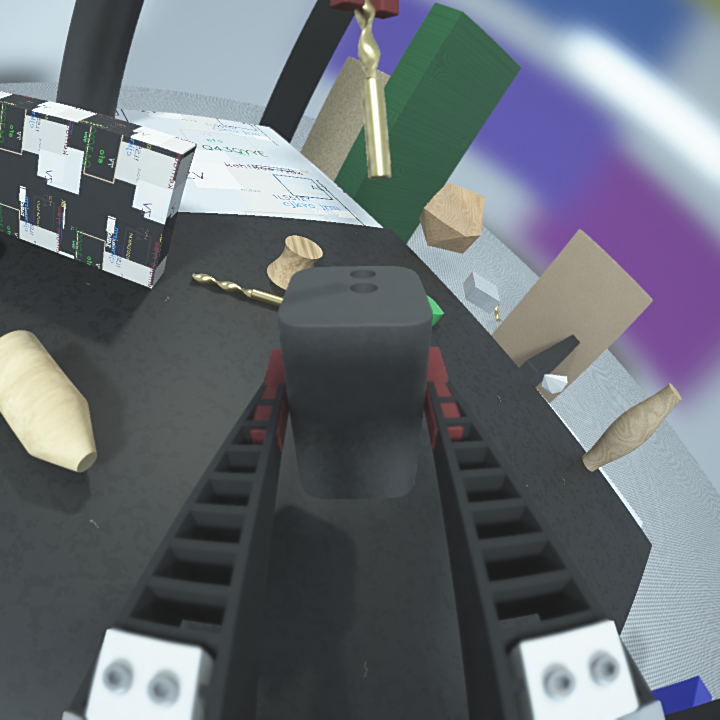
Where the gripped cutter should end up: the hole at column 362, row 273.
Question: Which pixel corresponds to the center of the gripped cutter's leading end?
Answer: (380, 178)
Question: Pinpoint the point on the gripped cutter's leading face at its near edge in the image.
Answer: (380, 177)
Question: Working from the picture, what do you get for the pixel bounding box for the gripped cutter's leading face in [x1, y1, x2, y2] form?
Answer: [371, 177, 389, 180]
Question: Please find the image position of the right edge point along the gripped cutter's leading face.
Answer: (389, 178)
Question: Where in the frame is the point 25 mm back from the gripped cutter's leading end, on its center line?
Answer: (373, 98)
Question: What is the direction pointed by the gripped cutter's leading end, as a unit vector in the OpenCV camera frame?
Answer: [0.08, 0.95, 0.31]
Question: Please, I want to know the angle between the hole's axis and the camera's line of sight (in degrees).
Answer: 69.7°
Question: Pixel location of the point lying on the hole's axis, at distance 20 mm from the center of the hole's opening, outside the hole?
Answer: (362, 208)
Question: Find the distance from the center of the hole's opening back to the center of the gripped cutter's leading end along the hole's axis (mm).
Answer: 28.2 mm
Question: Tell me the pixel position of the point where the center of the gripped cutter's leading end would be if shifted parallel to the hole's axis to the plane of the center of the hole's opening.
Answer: (379, 269)
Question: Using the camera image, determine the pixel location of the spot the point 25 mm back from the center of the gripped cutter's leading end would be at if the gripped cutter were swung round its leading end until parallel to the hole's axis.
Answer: (380, 93)
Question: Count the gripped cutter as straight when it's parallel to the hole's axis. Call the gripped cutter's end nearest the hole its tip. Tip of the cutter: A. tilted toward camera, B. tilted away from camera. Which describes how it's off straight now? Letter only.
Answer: A
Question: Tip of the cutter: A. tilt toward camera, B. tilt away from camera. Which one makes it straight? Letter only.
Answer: B
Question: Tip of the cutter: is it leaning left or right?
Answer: Right.
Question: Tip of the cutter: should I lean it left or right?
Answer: Left.
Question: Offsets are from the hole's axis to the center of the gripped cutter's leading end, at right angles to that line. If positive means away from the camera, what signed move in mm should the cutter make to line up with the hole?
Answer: -3.8 mm
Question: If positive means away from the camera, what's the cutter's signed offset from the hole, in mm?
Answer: +3.8 mm
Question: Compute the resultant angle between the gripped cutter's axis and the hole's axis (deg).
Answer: 14.7°
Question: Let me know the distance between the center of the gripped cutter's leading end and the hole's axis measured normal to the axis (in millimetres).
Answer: 6.3 mm
